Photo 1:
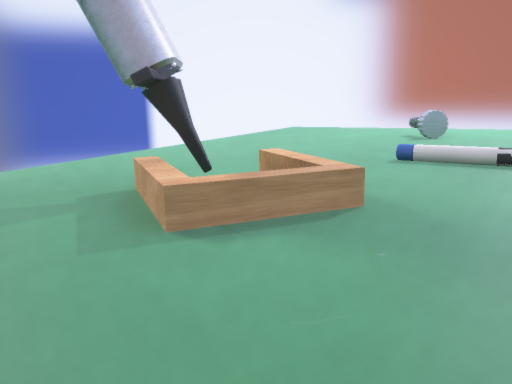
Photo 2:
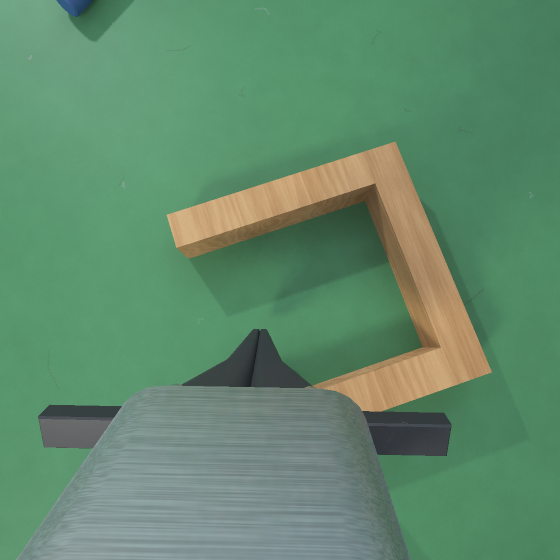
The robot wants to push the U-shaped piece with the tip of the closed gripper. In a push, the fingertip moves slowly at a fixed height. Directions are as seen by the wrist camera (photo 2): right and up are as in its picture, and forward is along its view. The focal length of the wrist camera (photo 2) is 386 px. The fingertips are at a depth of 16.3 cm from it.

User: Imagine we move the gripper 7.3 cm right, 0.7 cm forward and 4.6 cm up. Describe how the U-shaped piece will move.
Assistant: It slides along with almost no turn.

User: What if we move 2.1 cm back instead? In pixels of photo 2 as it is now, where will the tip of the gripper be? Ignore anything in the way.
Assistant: [257, 342]

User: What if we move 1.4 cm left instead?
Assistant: [227, 334]
